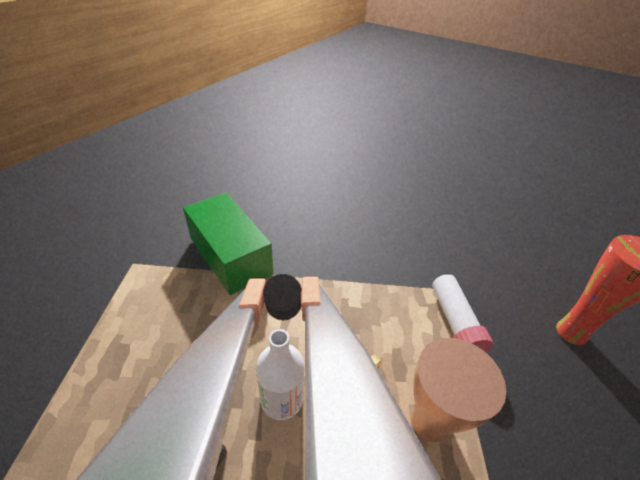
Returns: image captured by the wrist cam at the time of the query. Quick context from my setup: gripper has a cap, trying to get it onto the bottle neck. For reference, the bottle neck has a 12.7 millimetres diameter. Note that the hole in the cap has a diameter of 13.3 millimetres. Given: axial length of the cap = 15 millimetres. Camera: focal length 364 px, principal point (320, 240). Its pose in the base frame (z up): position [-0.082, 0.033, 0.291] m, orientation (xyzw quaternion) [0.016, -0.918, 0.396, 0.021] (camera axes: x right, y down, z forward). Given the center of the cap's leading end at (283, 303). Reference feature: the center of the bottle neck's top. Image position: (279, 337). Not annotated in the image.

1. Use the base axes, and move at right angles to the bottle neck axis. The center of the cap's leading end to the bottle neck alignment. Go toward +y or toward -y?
-y
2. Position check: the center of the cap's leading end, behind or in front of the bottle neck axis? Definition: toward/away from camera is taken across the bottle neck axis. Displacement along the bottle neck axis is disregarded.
In front
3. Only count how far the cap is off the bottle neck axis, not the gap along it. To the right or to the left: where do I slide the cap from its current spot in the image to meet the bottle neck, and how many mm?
To the left, 3.2 mm
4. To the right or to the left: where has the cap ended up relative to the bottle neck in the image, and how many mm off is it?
To the right, 3.2 mm
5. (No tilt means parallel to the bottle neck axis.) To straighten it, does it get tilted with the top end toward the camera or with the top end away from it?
Top away
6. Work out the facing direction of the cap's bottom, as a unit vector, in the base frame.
[0.01, -0.32, -0.95]
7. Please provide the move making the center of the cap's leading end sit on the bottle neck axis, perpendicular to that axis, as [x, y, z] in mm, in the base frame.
[5.9, -21.8, 0.0]
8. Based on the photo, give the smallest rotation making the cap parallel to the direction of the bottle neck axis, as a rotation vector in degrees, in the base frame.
[19, 0, 0]
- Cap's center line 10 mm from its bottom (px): (282, 295)
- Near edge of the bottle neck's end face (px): (279, 346)
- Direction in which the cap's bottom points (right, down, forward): [-0.05, 0.47, 0.88]
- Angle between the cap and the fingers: 44 degrees
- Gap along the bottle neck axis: 0.0656 m
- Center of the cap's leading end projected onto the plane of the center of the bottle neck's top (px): (285, 371)
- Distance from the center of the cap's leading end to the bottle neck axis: 0.0226 m
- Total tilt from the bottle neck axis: 19 degrees
